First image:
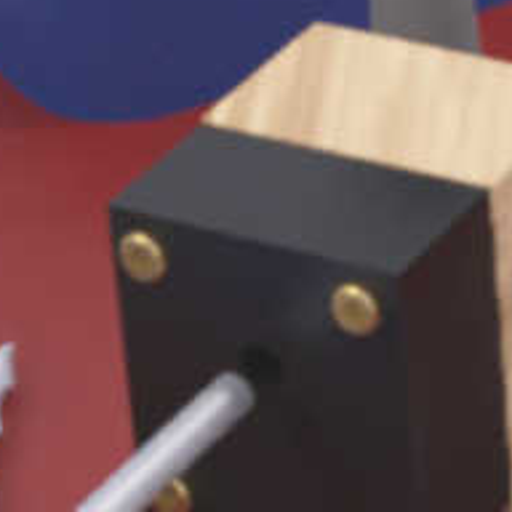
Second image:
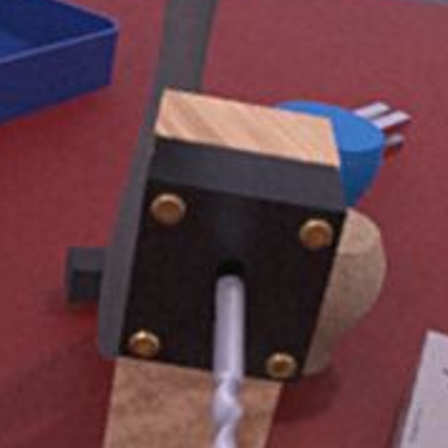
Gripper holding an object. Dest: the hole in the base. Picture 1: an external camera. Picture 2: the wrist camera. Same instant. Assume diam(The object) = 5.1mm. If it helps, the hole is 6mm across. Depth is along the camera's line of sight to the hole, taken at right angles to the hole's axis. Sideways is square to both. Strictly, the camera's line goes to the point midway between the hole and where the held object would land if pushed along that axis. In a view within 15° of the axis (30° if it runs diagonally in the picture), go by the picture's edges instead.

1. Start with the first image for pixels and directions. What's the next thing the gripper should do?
It's lined up and straight, so guide it straight in.
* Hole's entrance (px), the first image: (261, 366)
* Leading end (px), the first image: (237, 390)
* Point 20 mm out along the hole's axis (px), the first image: (171, 449)
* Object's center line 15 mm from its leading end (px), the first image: (169, 453)
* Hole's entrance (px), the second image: (231, 270)
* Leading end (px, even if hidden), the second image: (230, 285)
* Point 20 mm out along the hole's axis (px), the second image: (229, 325)
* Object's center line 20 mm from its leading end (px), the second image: (228, 343)
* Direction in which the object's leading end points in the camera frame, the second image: [0.01, -0.31, 0.95]
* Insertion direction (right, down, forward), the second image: [0.02, -0.31, 0.95]
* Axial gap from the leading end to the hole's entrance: 5.5 mm
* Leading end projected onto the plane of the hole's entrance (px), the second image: (230, 271)
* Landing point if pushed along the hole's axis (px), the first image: (261, 368)

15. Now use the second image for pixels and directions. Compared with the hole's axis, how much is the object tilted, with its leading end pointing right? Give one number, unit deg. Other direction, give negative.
0

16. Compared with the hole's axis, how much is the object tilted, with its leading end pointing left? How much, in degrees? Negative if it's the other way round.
0
